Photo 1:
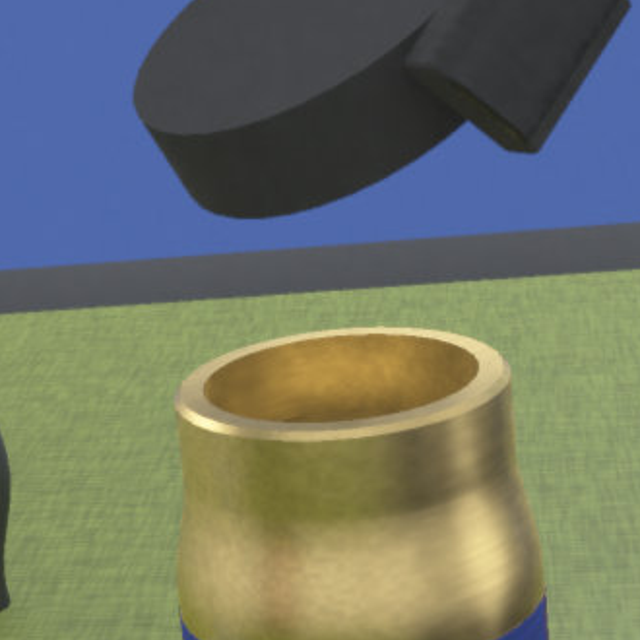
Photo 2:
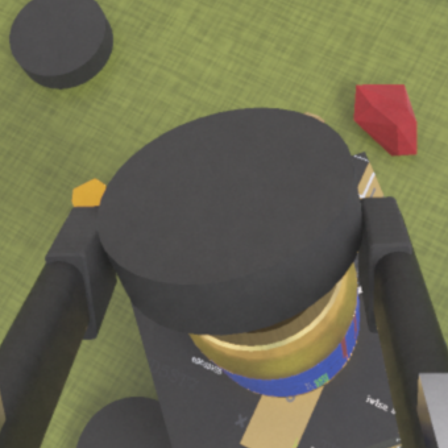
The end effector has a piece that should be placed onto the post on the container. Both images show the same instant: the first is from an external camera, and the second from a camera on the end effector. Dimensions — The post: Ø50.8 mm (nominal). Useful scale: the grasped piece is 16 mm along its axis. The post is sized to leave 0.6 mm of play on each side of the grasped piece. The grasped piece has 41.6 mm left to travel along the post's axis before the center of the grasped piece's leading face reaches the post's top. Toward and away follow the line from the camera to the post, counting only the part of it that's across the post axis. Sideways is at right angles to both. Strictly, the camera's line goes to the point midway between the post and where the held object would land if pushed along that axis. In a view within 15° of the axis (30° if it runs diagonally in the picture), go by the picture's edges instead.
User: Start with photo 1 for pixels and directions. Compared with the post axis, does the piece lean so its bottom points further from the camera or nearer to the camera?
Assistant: further
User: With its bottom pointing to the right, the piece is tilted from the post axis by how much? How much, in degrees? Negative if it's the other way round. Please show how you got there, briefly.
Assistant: Bottom at (352, 92)
10 mm back along its center line: (321, 38)
If it were straight, that would be at (346, 24)
The difference has a component of 26.5 px to the left
At about 6.97 px/mm, that's 26.5 / 6.97 = 3.8 mm
Its tail end leans asin(3.8 / 10) = 22° that way, so its bottom points to the right
Answer: 22
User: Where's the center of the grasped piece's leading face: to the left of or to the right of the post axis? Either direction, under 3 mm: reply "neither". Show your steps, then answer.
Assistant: Bottom at (352, 92), post at (339, 375)
Gap along the axis ≈ 41.6 mm
Pushed straight on, it lands at (375, 361)
Its miss has a component of 37.1 px to the right
Scale that way ≈ 6.62 px/mm
Offset = 37.1 / 6.62 = 5.6 mm
Answer: right
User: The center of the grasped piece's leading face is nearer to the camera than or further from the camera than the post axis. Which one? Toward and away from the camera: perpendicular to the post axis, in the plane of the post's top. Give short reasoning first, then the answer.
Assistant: Photo 1: bottom at (352, 92), post at (339, 375)
Photo 2: bottom at (239, 238), post at (253, 259)
Let g be the gap along the axis, d the offset away from photo 1's camera, and s the offset to the right in photo 1
s ≈ 5.6 mm
In photo 1 it looks 41.2 mm out along the axis: 0.95 g + 0.31 d = 41.2
In photo 2 it looks 5.6 mm out along the axis: 0.31 g - 0.72 d - 0.62 s = 5.6
Solving: g = 41.6 mm, d = 5.3 mm
Answer: further
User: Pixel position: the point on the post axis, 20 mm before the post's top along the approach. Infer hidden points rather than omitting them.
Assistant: (327, 247)
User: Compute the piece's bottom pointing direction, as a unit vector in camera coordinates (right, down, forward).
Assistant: [0.51, 0.70, 0.50]
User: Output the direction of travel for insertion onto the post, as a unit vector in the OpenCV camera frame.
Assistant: [0.12, 0.94, 0.30]
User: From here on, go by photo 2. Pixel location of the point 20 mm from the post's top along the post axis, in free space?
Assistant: (242, 237)
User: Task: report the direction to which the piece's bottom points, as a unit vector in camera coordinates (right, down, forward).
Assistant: [0.22, 0.72, 0.66]
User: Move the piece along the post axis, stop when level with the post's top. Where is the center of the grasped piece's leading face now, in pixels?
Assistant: (262, 284)
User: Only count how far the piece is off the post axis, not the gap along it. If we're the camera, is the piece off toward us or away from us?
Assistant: toward us
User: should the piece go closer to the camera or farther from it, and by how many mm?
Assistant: farther from the camera, 7.8 mm
